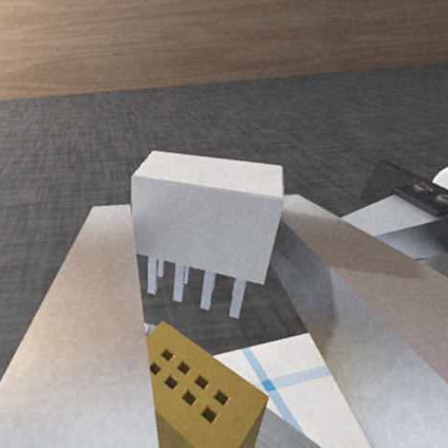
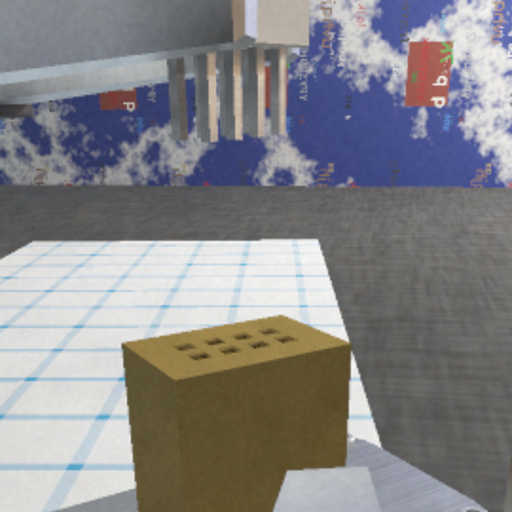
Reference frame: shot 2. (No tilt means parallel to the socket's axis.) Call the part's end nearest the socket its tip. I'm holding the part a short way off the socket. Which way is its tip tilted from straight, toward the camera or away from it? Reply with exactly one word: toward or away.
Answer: away
